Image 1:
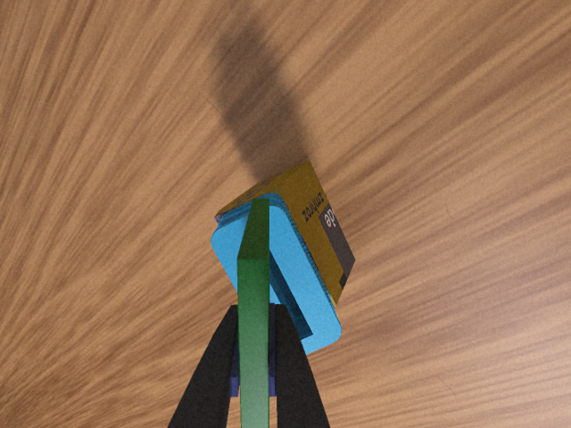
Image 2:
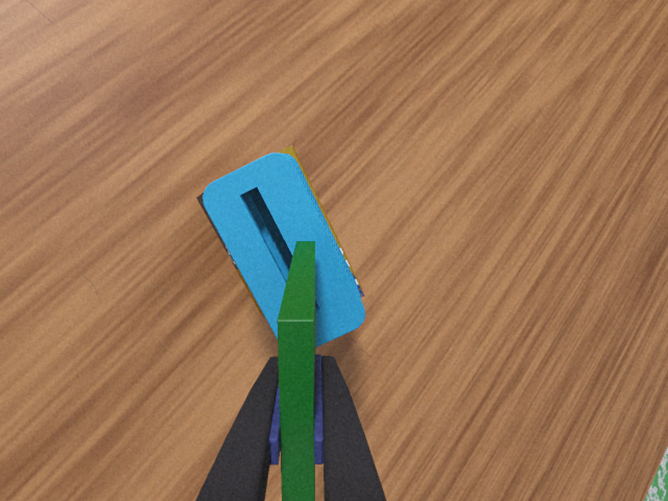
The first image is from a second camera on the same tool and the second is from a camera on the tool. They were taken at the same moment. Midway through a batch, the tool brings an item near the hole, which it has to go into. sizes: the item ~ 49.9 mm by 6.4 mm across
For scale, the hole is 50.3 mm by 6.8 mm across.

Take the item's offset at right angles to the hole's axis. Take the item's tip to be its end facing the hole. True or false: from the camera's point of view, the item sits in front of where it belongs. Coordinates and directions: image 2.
False
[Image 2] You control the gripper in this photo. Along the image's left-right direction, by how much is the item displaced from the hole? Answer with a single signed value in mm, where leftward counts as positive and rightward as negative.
-12.4 mm
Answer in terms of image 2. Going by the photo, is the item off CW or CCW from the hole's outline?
It's off 25.9° CW.
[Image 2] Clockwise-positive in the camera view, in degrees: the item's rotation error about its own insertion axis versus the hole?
25.9°
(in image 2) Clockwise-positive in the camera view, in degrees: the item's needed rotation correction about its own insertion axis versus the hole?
-25.9°
